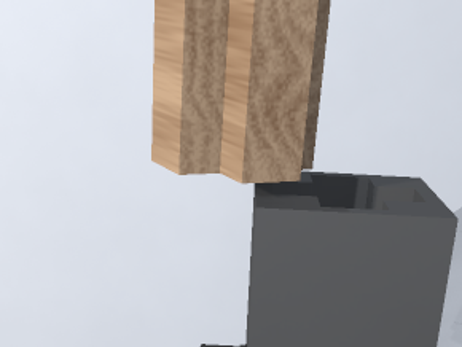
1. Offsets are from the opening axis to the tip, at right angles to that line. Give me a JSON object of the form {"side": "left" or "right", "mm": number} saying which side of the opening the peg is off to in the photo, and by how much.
{"side": "left", "mm": 16.8}

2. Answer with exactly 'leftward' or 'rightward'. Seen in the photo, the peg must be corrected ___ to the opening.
rightward

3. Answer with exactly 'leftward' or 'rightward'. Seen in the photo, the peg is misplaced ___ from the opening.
leftward
